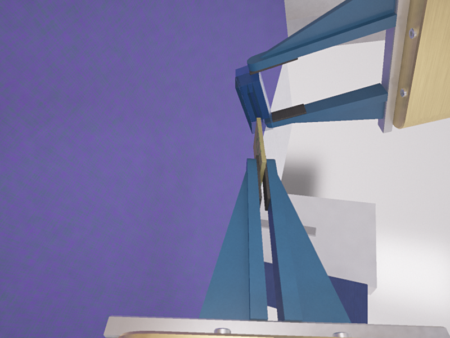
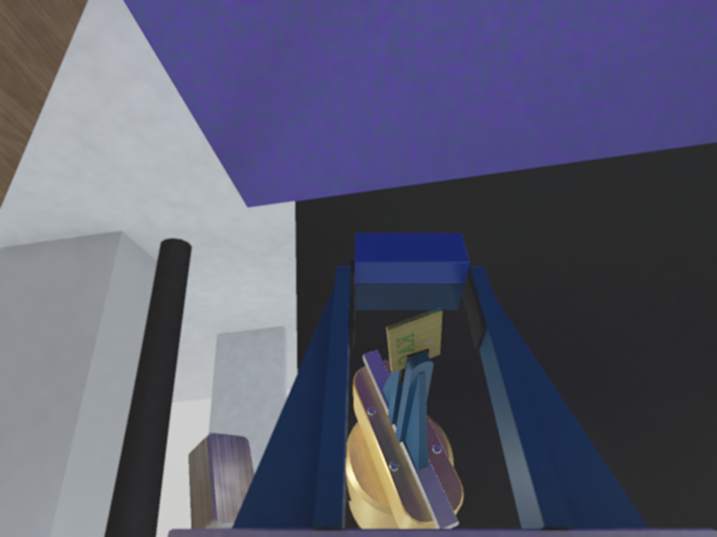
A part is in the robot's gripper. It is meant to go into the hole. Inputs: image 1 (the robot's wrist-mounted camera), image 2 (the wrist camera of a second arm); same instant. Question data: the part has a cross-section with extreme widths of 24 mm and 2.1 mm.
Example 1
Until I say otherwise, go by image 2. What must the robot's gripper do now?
Tilt the part's rear end 6 degrees to the left, pivoting on its leading end. Turn it 20 degrees anticlockwise, as seen from its rear end. Shift the part 4.8 mm to the left and 2.6 mm toward the viewer. Then slide it straight in.
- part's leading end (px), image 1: (256, 133)
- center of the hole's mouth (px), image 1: (255, 110)
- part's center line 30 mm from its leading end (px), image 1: (261, 173)
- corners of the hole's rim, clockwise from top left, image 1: (247, 93), (252, 91), (263, 124), (258, 126)
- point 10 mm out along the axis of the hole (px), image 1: (256, 119)
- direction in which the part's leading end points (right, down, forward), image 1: [-0.01, -0.80, 0.61]
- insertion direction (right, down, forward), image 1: [0.03, -0.73, 0.68]
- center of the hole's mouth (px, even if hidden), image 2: (404, 295)
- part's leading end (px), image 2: (414, 318)
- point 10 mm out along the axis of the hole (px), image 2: (403, 312)
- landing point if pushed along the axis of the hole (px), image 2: (418, 291)
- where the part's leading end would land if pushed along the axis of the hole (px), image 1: (255, 117)
